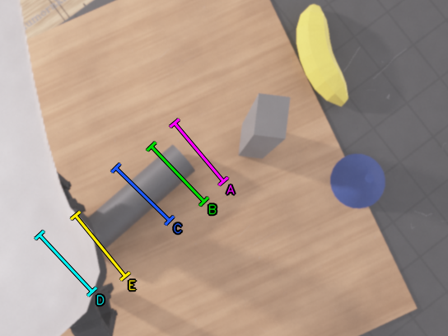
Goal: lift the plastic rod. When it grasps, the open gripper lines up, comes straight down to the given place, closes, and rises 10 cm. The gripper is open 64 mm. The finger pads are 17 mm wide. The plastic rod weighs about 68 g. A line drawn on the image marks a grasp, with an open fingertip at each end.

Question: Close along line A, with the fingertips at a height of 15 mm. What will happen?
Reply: The fingers miss it, and close on air.
